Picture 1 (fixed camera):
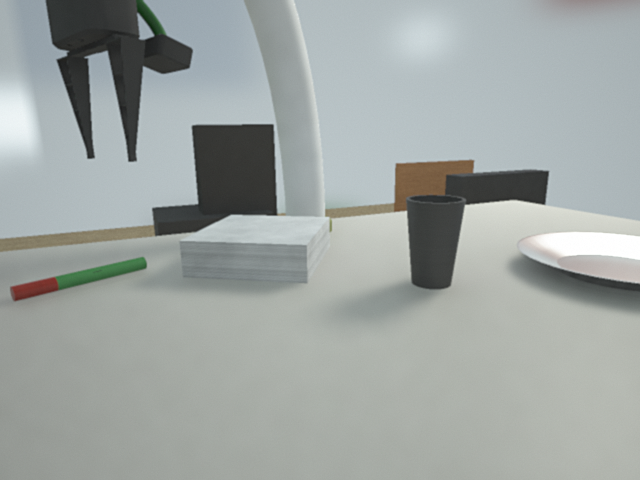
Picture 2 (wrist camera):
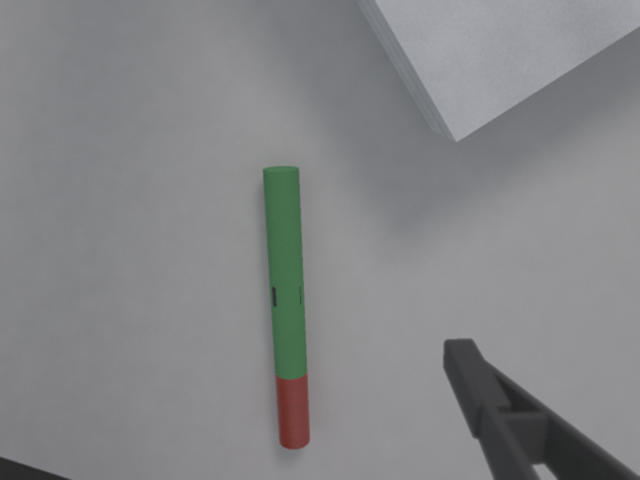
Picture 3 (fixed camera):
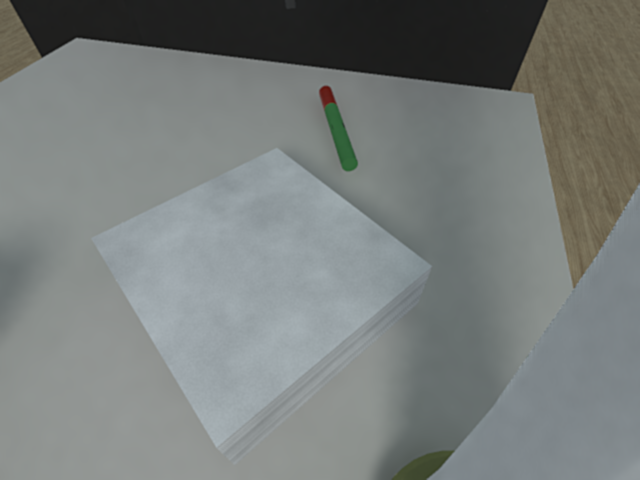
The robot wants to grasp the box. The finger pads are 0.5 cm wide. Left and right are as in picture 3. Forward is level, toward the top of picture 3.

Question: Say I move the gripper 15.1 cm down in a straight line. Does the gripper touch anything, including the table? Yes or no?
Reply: Yes
